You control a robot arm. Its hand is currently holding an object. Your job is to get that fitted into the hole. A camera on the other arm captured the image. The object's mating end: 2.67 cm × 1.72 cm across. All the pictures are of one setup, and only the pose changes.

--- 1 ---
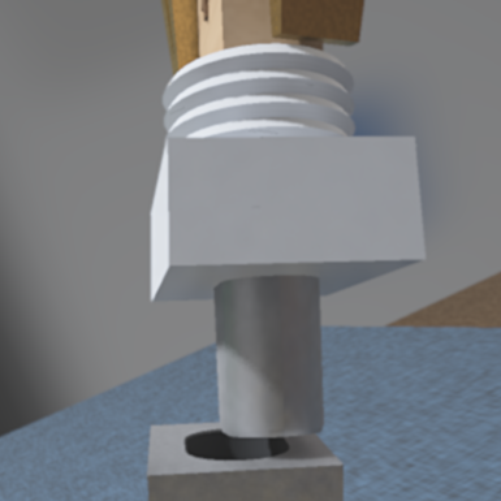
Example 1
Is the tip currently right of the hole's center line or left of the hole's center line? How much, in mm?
Right, 6.5 mm
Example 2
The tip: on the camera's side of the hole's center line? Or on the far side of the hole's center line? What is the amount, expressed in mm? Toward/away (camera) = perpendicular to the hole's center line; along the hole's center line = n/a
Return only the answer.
Camera's side, 2.9 mm
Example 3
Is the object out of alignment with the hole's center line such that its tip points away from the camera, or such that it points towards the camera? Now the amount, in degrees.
Towards, 7°
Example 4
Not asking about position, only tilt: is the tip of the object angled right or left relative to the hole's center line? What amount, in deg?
Right, 1°
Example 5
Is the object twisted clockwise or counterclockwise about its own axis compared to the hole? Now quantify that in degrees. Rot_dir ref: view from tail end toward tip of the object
Counterclockwise, 4°
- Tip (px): (270, 431)
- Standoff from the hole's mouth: 2.6 mm

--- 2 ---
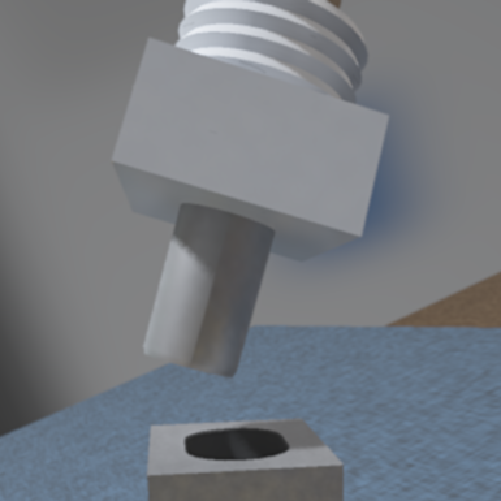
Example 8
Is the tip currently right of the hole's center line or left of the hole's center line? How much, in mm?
Left, 8.1 mm
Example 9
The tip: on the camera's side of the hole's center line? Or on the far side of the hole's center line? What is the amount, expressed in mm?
Far side, 2.2 mm
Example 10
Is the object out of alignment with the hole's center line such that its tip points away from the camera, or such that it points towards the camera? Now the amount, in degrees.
Towards, 4°
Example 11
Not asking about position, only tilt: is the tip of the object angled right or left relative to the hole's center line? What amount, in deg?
Left, 18°
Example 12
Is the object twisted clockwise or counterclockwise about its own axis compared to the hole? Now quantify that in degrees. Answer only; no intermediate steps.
Clockwise, 1°
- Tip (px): (188, 363)
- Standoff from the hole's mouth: 14.8 mm

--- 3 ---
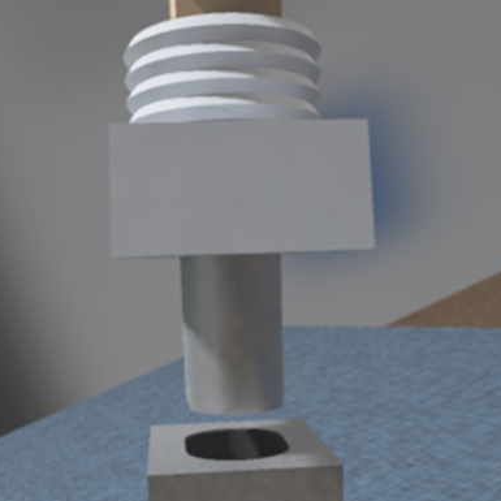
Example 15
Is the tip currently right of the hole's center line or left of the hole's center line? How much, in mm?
0.0 mm
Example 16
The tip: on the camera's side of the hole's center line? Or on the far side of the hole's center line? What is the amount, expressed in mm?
0.0 mm
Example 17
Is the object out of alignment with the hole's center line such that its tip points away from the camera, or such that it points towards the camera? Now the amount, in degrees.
0°
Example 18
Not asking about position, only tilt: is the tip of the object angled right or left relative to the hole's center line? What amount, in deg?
0°
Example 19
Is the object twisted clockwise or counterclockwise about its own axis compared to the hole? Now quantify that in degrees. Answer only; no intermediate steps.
0°
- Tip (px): (234, 402)
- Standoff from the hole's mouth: 7.6 mm
